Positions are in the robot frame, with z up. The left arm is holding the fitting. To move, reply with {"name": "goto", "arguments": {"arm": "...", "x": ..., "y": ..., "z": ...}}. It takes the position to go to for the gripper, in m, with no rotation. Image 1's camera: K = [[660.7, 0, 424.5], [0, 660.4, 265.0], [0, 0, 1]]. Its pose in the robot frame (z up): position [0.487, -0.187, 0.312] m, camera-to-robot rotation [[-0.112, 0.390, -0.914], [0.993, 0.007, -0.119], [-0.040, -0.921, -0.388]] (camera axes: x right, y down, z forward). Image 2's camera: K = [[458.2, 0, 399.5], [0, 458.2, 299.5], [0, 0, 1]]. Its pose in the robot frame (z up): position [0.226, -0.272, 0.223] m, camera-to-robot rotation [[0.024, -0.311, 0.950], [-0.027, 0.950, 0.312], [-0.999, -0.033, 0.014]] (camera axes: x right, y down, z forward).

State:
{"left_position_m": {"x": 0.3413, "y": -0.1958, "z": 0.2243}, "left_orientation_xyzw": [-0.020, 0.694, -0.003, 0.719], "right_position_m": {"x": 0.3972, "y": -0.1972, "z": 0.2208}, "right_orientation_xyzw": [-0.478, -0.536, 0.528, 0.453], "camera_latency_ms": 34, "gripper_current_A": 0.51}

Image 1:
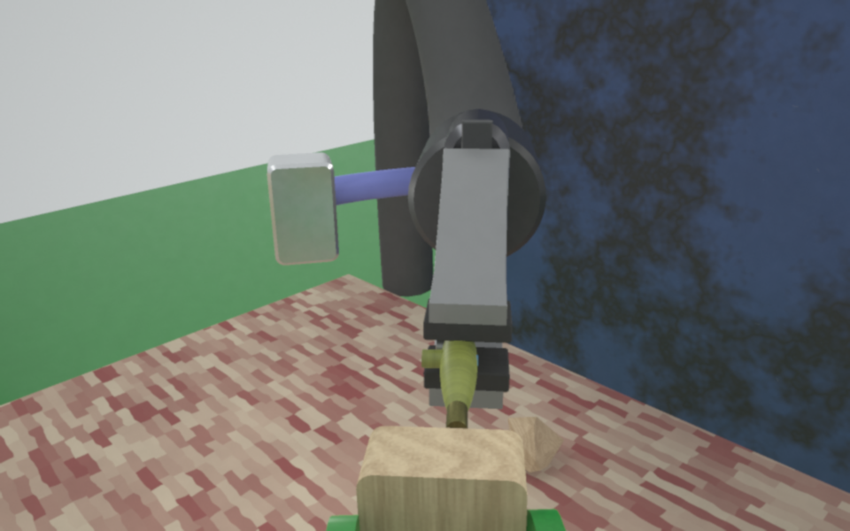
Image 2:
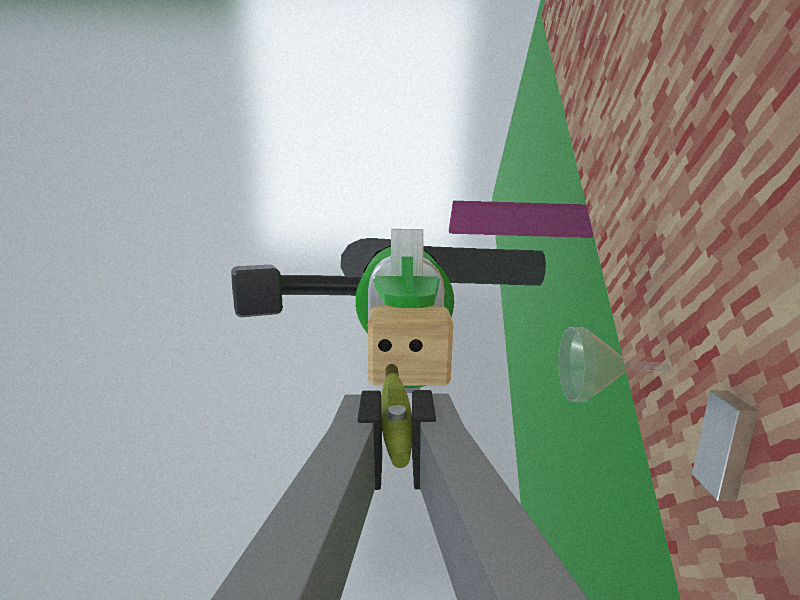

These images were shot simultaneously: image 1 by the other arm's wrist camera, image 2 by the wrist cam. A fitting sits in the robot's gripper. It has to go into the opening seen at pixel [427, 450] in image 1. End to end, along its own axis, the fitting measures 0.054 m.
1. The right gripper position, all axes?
{"x": 0.3972, "y": -0.1972, "z": 0.2208}
